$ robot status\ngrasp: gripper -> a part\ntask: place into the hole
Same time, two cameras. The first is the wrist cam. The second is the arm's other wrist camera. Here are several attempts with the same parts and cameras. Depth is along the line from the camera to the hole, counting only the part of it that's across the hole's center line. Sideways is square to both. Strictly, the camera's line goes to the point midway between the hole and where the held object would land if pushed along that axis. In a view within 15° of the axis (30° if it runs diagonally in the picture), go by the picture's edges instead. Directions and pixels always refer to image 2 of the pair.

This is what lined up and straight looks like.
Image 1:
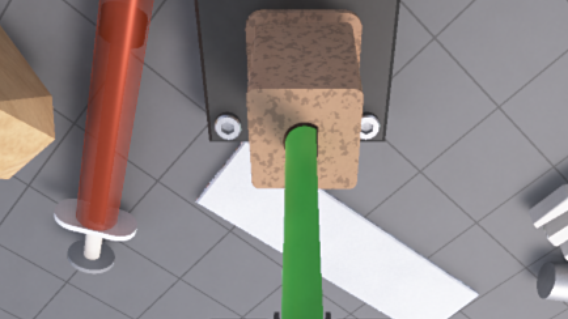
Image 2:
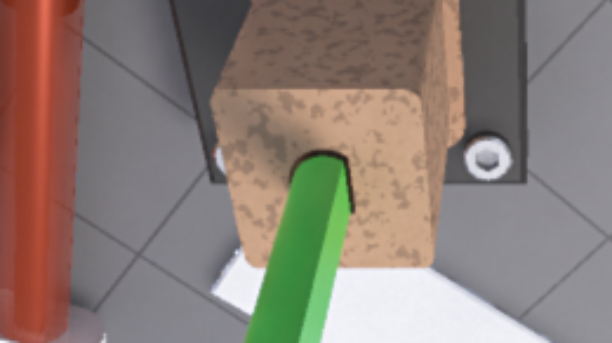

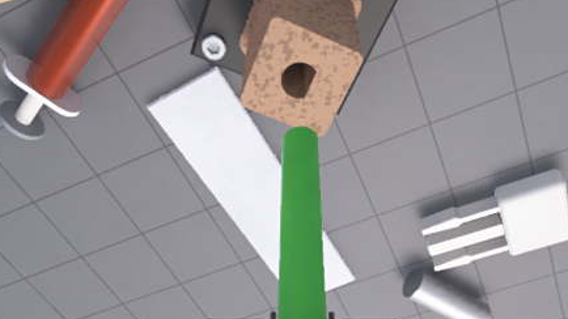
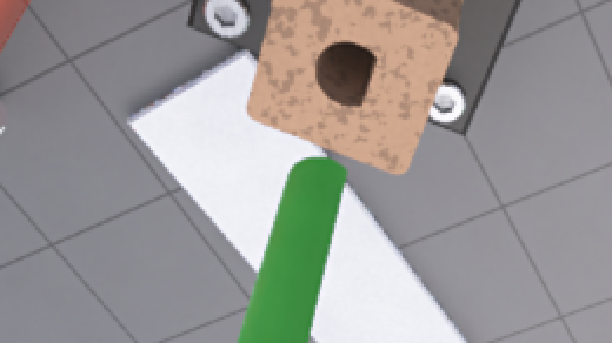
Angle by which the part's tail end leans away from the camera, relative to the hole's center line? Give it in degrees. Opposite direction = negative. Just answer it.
0
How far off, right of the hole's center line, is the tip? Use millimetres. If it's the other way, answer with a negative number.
0.2
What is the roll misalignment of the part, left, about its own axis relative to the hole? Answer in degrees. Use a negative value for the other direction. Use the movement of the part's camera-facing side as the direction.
0
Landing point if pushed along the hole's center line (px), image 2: [350, 75]
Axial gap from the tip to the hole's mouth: 27.5 mm

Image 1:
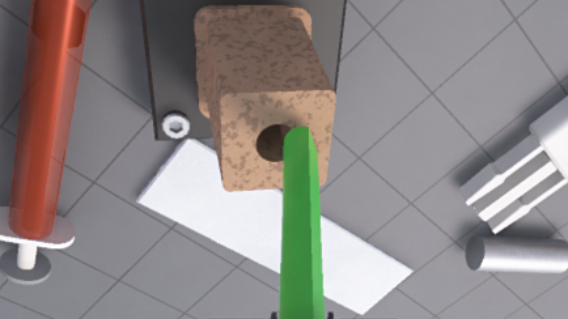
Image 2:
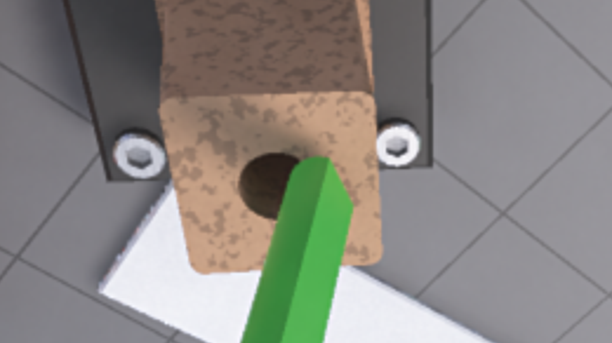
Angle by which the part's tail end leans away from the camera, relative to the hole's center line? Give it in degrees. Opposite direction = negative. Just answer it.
-2
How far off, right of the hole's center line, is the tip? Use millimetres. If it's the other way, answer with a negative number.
5.1
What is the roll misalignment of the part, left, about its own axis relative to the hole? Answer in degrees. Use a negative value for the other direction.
21
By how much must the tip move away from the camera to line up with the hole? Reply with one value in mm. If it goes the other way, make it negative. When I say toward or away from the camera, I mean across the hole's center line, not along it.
0.5
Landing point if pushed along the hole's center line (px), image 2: [324, 181]
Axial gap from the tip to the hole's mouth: 0.8 mm

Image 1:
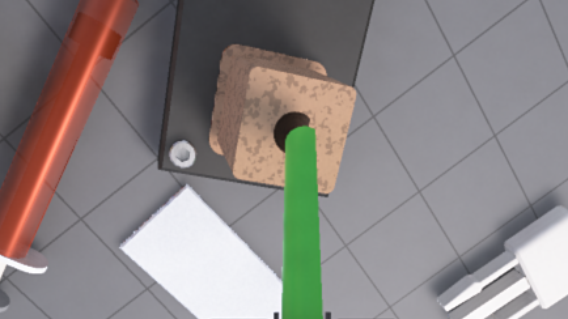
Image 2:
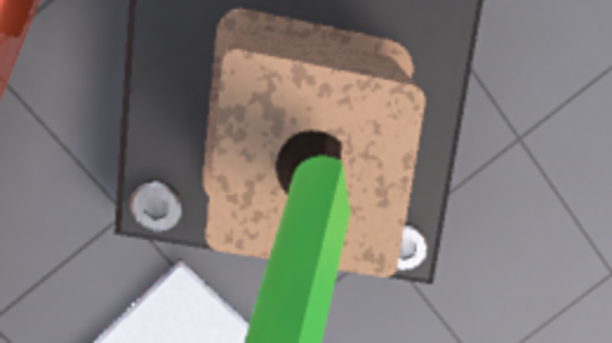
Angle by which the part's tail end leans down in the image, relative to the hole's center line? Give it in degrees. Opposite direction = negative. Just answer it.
19
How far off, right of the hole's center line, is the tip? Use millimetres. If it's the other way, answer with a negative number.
1.2
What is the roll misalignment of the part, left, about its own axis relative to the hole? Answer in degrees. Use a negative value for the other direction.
15
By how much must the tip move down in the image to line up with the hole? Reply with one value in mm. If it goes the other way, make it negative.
-1.1
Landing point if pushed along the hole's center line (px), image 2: [326, 178]
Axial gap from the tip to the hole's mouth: 4.3 mm

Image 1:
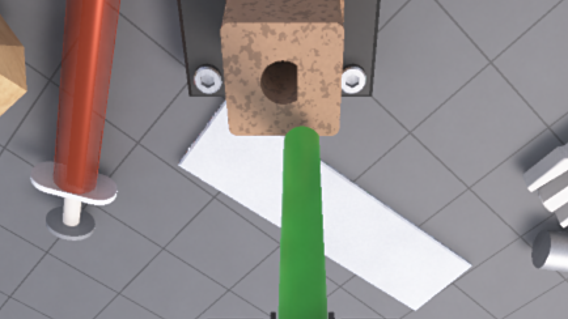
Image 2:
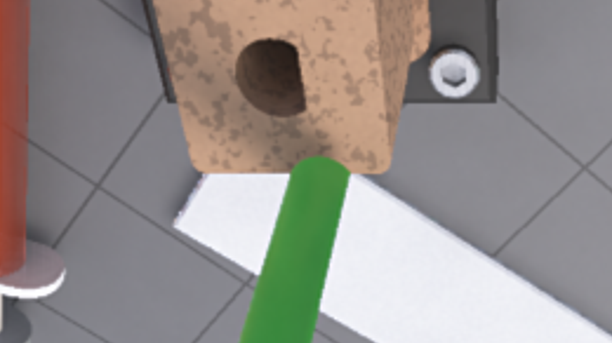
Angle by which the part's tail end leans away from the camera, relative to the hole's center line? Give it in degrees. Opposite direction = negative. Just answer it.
0
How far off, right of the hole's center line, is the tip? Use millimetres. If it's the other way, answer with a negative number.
8.0
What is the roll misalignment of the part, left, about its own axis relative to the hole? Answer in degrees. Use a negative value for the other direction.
-26
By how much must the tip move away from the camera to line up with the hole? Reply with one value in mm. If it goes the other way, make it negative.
-9.1
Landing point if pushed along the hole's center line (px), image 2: [326, 176]
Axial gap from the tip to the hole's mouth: 2.1 mm

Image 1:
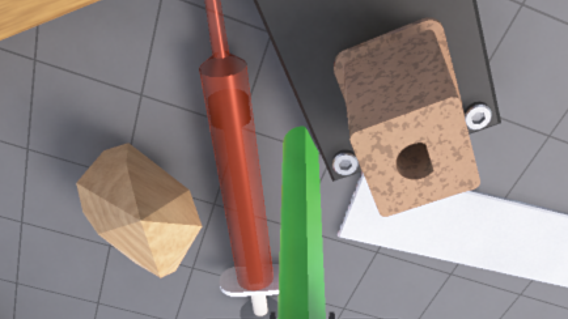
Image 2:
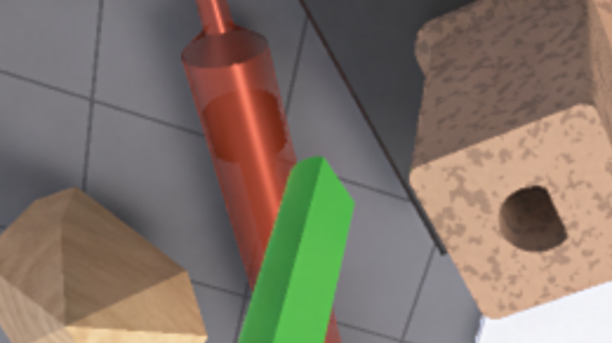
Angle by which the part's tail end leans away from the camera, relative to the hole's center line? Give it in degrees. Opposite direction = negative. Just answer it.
0
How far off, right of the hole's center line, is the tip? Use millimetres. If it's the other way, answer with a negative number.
-24.3
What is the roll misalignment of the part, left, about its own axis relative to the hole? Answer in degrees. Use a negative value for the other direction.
3
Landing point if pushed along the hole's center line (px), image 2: [323, 185]
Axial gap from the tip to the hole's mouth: 0.2 mm
